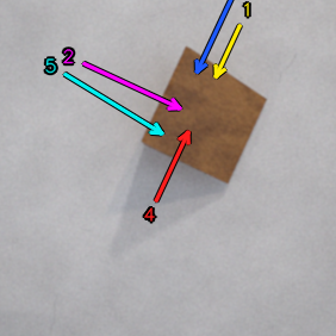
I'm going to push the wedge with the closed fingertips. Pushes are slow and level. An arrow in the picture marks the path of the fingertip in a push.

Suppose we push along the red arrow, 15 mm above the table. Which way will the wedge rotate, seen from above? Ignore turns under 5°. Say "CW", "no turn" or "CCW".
no turn
